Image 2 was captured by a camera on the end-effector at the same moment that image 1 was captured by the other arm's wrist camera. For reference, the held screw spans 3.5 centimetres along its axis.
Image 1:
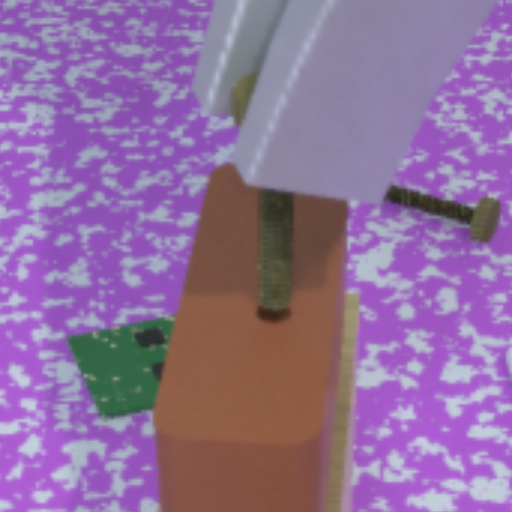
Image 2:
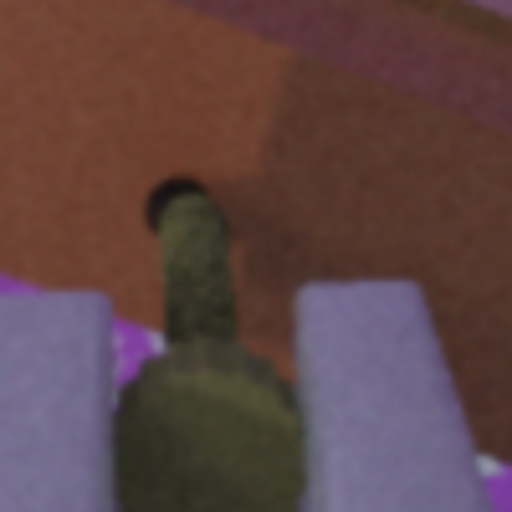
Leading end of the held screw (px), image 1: (275, 300)
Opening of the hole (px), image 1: (273, 312)
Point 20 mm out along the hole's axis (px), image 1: (272, 195)
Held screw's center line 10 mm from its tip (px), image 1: (275, 244)
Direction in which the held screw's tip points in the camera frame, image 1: [-0.03, 0.69, 0.72]
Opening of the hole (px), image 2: (179, 211)
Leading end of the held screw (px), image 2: (194, 225)
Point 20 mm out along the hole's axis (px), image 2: (195, 333)
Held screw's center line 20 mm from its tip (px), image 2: (202, 351)
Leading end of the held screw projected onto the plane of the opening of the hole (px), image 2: (193, 218)
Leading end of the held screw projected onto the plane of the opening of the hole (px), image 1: (275, 307)
